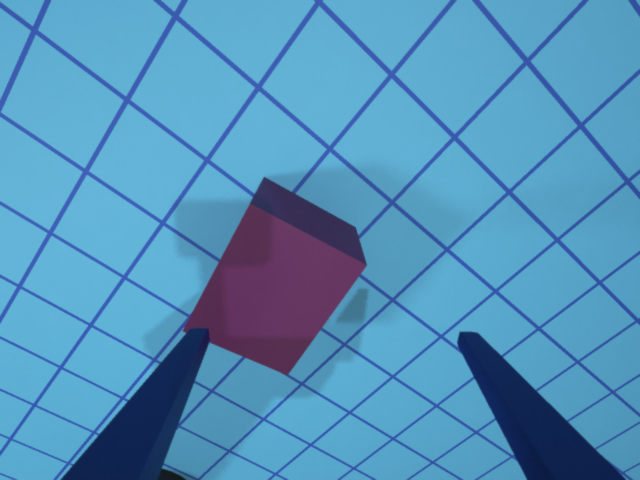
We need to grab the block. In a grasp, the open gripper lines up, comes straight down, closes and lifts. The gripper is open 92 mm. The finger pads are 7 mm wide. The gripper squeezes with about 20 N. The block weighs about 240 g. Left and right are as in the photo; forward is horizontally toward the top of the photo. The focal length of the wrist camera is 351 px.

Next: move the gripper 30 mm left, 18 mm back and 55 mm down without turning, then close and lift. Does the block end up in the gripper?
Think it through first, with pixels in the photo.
Open fingertips: [183, 292] and [357, 295]
Their height above the table: 44 mm
Way in: clear.
The fingers overlap it by 6 mm from their tips.
Width at the pads: 76 mm
Once gripped, the pads press on it about 30° from head-on.
Weight: about 240 g
Center of mass: [275, 275], 2 mm horizontally from the middle of where it's gripped
The pads can hold that.
Answer: Yes.
